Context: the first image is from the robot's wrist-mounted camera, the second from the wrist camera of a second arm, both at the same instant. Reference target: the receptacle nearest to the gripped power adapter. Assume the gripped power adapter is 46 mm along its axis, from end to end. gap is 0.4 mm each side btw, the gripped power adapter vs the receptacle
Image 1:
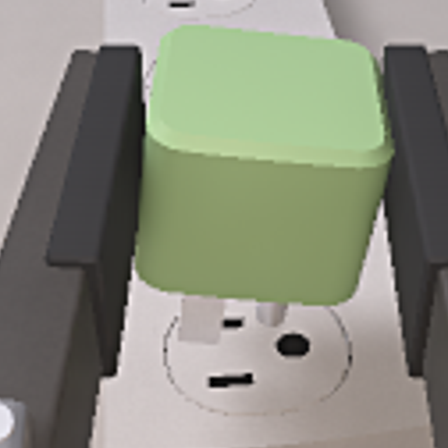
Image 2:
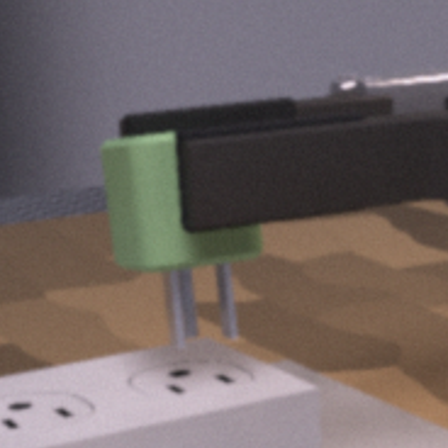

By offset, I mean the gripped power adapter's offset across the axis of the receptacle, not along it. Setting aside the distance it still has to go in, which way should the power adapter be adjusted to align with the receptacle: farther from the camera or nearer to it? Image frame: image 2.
Farther
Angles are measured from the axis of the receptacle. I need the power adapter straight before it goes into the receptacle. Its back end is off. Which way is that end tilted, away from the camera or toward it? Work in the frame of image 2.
Away from the camera.
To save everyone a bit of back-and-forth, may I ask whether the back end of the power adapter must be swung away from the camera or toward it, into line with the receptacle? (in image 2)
Toward
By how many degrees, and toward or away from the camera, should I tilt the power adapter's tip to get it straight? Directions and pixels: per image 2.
7.0 degrees, away from the camera.
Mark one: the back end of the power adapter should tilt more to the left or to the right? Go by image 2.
right
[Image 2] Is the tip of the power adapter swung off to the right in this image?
Yes.
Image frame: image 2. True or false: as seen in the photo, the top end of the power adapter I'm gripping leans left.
True
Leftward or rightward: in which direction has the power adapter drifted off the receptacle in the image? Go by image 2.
Rightward
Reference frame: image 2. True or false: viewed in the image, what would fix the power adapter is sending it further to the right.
False
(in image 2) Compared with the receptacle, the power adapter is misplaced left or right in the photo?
Right
